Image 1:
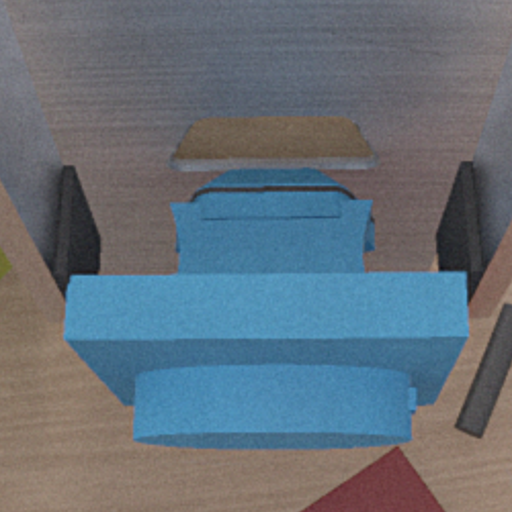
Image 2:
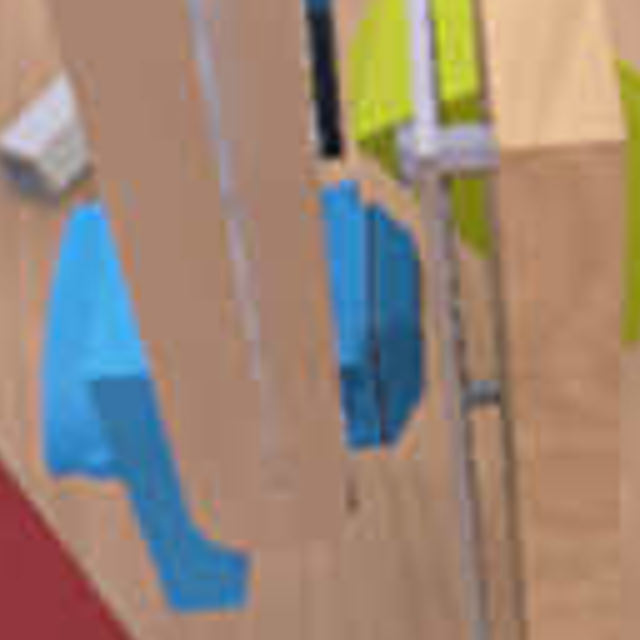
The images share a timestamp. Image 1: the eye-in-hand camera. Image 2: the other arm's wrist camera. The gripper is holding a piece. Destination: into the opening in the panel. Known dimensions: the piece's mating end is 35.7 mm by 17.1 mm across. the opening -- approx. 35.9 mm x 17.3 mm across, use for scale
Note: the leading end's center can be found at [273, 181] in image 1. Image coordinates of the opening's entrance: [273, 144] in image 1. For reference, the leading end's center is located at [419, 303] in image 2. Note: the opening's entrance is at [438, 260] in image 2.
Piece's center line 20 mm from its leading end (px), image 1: [272, 289]
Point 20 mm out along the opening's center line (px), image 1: [275, 253]
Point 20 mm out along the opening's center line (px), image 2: [280, 273]
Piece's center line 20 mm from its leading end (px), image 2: [267, 316]
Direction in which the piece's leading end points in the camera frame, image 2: [1.00, -0.09, 0.03]
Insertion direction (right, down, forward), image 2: [0.99, -0.08, 0.06]
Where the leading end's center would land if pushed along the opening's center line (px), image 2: [442, 301]
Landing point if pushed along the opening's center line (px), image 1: [273, 166]

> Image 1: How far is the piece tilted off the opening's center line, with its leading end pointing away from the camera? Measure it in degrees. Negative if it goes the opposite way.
-1.5

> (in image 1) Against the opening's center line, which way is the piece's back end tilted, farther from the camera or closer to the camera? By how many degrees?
1.5° farther

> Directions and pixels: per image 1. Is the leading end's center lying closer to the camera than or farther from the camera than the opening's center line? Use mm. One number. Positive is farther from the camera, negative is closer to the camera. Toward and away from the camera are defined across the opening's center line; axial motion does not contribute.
8.2

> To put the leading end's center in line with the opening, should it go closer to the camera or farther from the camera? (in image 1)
Closer

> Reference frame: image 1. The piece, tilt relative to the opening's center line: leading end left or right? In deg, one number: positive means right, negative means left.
1.0

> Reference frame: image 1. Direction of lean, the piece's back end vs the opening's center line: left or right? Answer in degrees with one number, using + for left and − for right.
1.0

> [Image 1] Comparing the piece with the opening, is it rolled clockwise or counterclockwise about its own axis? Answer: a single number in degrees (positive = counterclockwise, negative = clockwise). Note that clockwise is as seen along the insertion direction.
2.7
